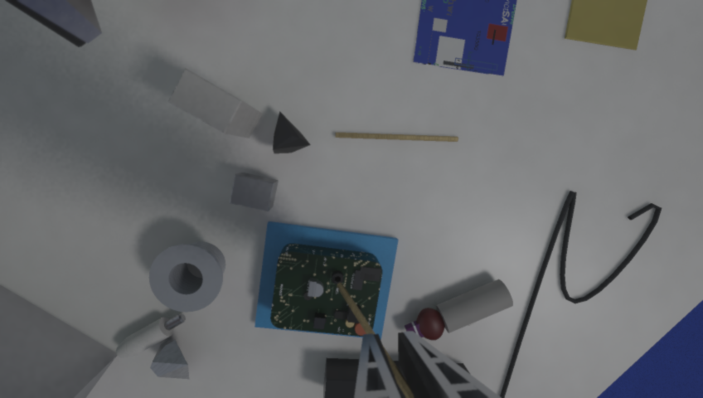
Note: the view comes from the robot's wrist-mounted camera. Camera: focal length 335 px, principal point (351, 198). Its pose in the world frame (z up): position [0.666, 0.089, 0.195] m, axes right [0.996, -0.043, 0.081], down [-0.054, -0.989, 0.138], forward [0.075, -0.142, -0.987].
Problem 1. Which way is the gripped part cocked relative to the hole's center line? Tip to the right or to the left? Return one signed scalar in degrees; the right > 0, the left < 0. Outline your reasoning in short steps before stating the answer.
Tip at (339, 285)
50 mm back along its center line: (384, 355)
If it were straight, that would be at (345, 338)
The difference has a component of 37.5 px to the right
At about 2.65 px/mm, that's 37.5 / 2.65 = 14.2 mm
Its rear end leans asin(14.2 / 50) = 16° that way, so its tip points to the left
Final answer: -16
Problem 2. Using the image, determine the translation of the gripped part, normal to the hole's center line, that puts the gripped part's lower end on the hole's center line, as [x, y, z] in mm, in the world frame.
[-0.6, 1.6, 0.0]
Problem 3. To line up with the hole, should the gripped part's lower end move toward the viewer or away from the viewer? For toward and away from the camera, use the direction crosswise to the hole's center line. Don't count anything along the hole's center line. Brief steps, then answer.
Tip at (339, 285), hole at (337, 279)
Gap along the axis ≈ 4.1 mm
Pushed straight in, it lands at (339, 282)
Its miss has a component of 2.9 px away from the viewer
Scale that way ≈ 1.81 px/mm
Offset = 2.9 / 1.81 = 1.6 mm
Final answer: toward
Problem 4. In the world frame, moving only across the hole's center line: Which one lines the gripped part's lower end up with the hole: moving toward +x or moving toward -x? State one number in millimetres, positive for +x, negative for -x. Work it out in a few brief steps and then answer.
Move to the right ≈ -0.5 mm, along [1.00, 0.06, 0.00]
Move away from the viewer ≈ -1.6 mm, along [0.06, -1.00, 0.00]
x: -0.5 × 1.0 + -1.6 × 0.06 = -0.6 mm
Final answer: -0.6
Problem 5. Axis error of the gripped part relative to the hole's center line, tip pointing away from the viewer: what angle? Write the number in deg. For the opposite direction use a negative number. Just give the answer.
-14
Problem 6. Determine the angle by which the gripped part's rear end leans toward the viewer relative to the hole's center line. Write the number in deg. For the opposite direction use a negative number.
-14
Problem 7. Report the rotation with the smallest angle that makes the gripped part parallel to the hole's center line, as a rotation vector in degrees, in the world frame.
[-12, -17, 0]
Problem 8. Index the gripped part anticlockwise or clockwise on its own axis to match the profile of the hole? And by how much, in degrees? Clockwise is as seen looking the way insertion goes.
Can't tell exactly from this view: somewhere between 24° clockwise and 17° anticlockwise. A closer look or another angle would help.
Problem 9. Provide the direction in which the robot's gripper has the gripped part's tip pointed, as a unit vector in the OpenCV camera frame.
[-0.38, -0.32, 0.87]
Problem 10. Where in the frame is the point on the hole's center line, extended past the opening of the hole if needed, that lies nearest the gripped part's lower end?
(338, 282)
